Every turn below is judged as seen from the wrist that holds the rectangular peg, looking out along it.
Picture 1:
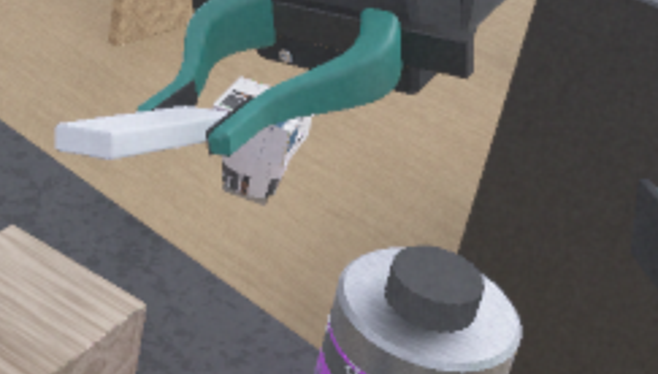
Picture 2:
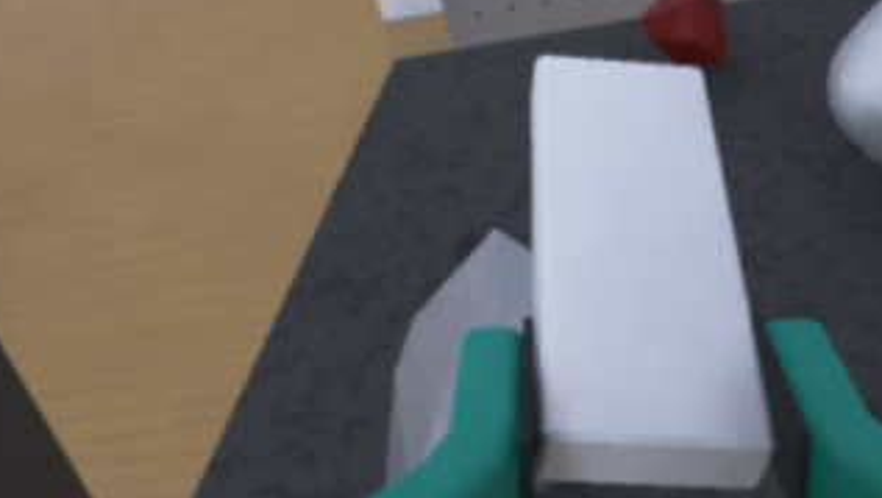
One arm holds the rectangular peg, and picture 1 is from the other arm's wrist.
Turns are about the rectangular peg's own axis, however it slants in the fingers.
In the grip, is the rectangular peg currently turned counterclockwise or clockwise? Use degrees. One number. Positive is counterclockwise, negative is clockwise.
-7

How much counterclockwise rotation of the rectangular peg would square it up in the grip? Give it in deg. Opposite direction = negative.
7
